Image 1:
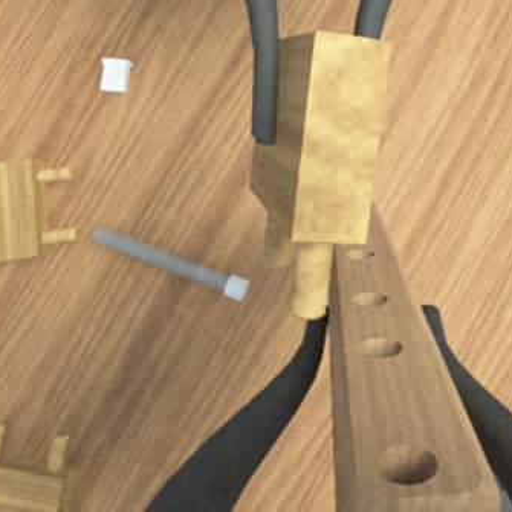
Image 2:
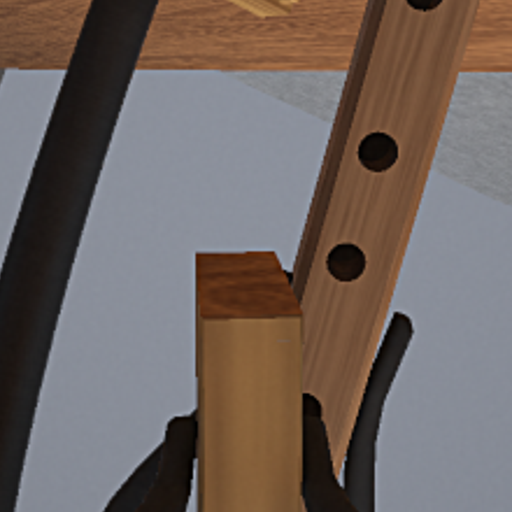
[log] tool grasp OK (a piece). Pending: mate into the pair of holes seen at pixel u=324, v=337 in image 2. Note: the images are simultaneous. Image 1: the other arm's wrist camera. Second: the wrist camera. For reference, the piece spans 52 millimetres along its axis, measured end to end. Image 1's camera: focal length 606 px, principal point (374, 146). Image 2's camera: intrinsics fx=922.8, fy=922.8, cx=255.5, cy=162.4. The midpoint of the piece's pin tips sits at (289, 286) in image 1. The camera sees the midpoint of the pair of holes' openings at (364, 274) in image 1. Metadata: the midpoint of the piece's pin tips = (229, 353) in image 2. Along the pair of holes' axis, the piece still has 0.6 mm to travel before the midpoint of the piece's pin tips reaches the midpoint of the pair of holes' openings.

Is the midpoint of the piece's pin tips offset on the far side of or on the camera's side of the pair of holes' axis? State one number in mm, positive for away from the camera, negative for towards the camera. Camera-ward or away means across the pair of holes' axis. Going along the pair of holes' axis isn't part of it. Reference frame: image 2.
4.5
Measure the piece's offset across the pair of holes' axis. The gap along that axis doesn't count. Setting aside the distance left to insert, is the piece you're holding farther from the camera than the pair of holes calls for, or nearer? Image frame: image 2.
Farther
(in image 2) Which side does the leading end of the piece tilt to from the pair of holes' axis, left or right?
left
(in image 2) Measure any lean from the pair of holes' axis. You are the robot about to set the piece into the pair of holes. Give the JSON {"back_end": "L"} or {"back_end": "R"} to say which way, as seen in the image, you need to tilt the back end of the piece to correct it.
{"back_end": "L"}
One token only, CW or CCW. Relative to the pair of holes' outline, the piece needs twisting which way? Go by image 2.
CW
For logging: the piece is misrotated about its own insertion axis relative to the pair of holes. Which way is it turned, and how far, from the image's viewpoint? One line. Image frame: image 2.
counterclockwise 15 degrees
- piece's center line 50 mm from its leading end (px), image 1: (317, 51)
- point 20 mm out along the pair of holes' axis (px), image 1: (363, 188)
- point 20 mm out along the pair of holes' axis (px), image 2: (327, 375)
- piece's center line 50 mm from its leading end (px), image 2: (251, 478)
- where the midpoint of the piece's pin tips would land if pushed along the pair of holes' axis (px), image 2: (230, 352)
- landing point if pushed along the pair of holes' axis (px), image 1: (289, 289)
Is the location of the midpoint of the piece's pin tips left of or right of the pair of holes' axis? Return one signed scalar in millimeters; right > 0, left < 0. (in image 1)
-16.4
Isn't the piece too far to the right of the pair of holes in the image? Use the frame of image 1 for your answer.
No
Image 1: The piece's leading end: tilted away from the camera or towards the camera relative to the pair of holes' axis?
towards
